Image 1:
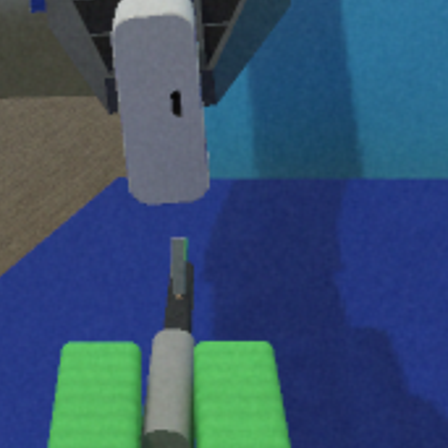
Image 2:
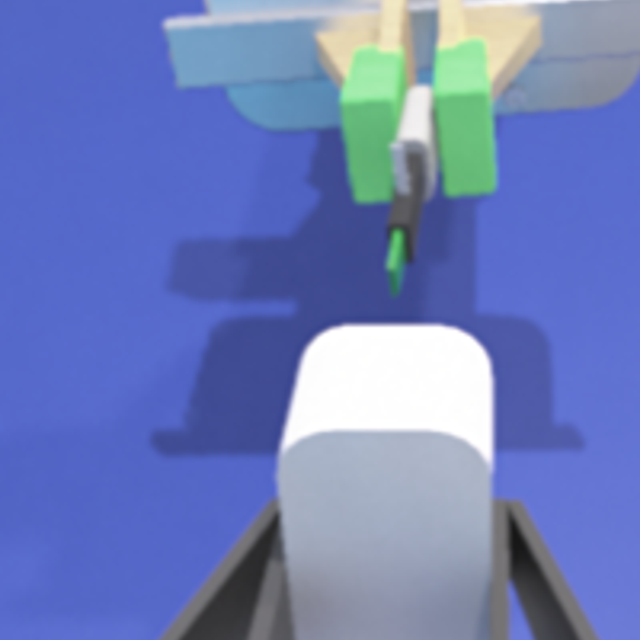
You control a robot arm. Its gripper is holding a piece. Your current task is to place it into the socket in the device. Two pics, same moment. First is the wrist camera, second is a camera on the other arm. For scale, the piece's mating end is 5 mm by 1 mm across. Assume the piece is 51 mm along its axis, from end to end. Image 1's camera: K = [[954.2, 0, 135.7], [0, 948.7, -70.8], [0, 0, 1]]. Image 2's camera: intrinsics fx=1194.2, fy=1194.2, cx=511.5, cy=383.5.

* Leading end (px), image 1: [184, 252]
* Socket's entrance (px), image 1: [176, 103]
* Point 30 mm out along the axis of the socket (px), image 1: [176, 170]
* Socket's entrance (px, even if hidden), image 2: [368, 499]
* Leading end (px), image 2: [393, 282]
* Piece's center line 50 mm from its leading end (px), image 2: [423, 119]
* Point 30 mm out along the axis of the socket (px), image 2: [388, 343]
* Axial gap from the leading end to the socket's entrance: 51.4 mm
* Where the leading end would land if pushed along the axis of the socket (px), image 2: [361, 524]
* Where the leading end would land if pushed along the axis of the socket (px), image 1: [181, 117]
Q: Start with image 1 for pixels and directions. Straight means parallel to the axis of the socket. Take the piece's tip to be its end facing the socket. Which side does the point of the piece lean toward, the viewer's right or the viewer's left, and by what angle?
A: The viewer's right, 2.9°
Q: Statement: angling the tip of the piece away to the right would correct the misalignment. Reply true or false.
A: false
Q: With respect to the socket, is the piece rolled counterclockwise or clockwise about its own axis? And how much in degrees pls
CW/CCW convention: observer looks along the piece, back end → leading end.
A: Clockwise, 4.8 degrees
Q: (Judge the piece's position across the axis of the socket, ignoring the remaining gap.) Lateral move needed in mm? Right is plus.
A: -1.1 mm
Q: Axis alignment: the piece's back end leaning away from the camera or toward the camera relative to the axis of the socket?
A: Toward
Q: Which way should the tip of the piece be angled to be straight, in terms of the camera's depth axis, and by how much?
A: Toward the camera, 5.0°
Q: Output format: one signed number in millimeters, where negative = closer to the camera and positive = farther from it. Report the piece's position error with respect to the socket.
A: 3.1
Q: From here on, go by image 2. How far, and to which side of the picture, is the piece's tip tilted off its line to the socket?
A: 1.7° to the left
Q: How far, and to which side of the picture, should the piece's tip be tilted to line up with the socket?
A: 1.7° to the right
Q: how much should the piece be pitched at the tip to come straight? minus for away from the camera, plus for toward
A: +5.6°
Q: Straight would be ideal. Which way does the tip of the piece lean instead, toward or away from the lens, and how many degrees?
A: Away from the lens, 5.6°
